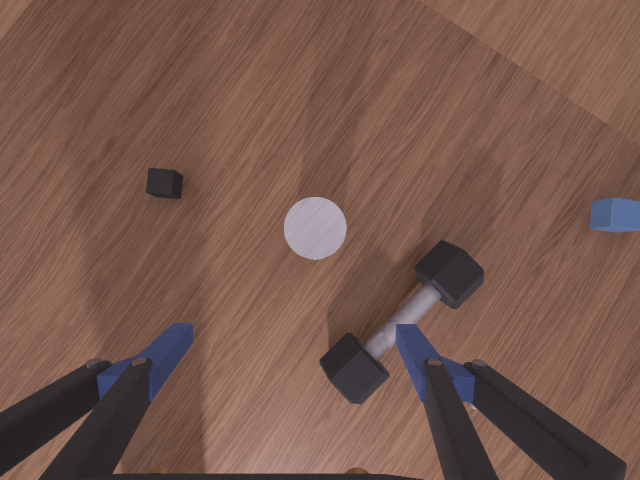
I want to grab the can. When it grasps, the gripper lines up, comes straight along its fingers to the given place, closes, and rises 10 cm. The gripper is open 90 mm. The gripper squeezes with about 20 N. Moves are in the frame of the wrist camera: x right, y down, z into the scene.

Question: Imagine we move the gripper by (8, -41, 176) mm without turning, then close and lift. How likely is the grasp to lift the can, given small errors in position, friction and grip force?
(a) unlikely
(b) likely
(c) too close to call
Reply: b

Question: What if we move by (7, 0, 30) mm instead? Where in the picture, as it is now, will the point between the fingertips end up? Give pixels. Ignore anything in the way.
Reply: (312, 318)
